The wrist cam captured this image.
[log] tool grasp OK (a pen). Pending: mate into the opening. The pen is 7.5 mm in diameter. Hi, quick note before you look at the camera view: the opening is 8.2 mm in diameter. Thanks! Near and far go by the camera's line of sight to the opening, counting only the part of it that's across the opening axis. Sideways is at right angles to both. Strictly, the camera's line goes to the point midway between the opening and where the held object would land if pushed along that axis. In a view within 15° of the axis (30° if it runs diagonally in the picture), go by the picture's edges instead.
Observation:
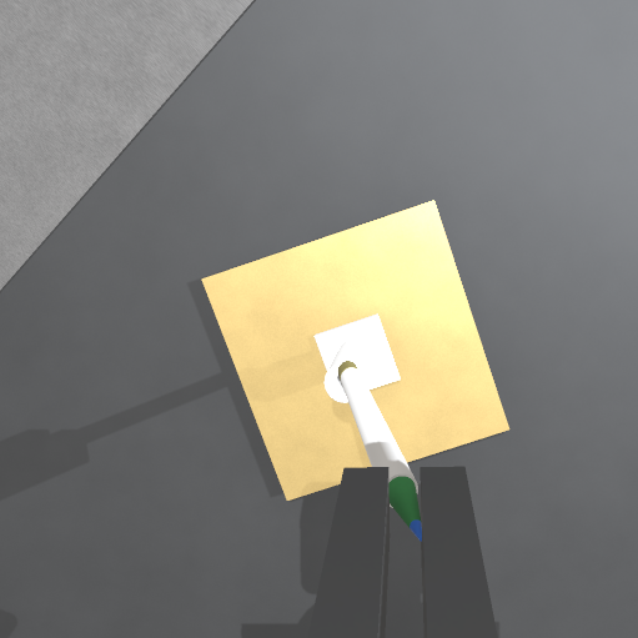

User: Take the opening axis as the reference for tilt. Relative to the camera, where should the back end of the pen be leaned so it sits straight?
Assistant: Away from the camera

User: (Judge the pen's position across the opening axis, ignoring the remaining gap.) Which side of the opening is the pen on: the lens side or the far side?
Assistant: the lens side

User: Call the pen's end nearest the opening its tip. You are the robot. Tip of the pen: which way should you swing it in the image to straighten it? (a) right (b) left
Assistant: a
